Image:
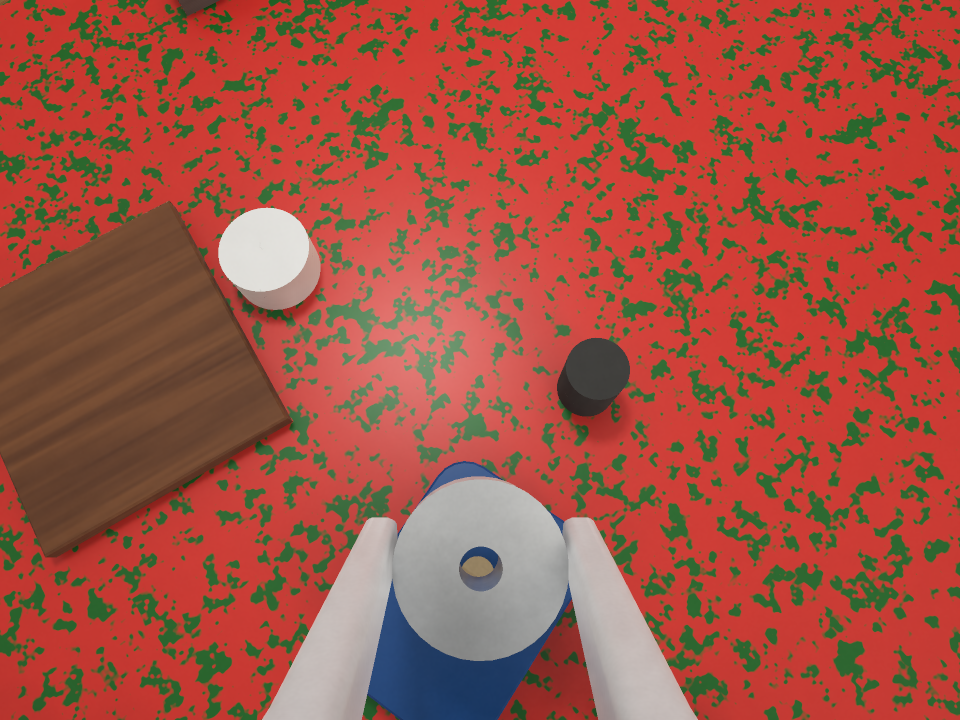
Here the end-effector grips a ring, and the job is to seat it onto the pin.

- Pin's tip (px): [477, 573]
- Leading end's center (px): [478, 556]
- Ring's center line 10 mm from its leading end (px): [480, 564]
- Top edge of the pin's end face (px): [477, 556]
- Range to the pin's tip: 17.0 cm
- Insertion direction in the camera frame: [0.00, 0.26, 0.97]
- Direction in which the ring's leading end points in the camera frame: [-0.03, 0.12, 0.99]
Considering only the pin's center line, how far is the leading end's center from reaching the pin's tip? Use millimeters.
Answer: Can't tell exactly when looking along the axis: about 10 to 28 mm. A side view would help.
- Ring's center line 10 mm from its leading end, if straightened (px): [478, 556]
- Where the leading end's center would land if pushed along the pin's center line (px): [478, 556]
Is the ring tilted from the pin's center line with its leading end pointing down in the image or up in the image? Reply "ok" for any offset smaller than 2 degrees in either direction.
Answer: Up
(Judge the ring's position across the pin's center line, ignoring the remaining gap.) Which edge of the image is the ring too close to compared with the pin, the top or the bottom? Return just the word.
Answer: top
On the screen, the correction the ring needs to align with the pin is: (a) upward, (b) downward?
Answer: (b) downward
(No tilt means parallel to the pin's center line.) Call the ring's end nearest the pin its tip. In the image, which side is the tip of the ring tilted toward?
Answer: Left
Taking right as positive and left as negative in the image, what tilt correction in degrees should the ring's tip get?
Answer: 2°
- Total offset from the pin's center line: 3.6 mm
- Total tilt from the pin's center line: 8 degrees
